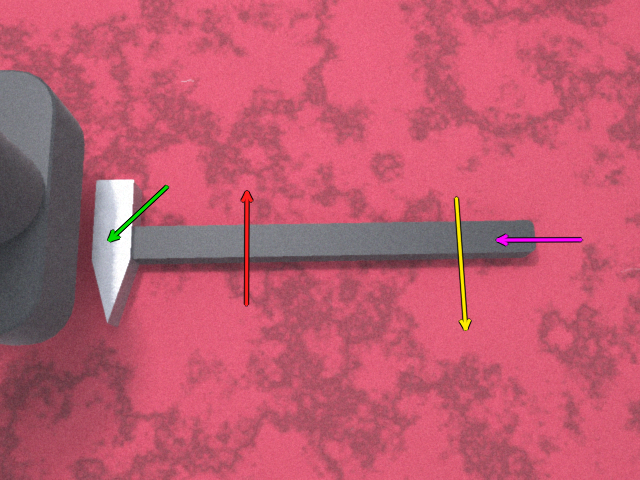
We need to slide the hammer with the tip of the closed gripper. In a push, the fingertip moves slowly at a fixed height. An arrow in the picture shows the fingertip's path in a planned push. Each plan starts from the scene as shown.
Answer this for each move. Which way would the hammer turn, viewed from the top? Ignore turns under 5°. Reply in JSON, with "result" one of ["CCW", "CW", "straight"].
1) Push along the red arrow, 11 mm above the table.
{"result": "CCW"}
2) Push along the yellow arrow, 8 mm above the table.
{"result": "CW"}
